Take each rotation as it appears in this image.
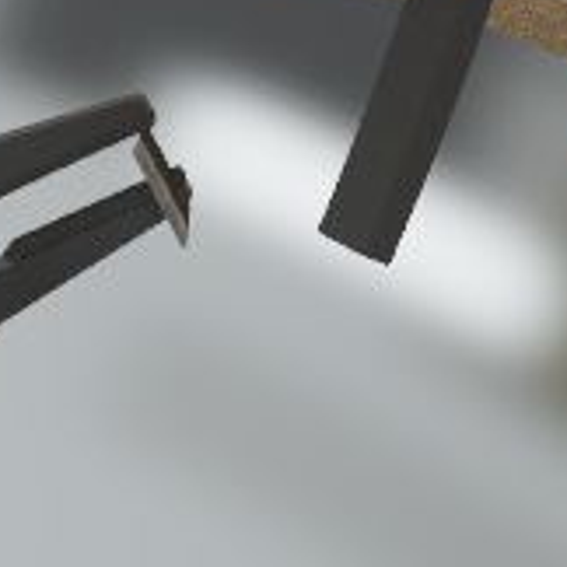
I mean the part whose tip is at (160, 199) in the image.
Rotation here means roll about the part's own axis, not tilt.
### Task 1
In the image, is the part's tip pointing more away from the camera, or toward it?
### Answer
toward
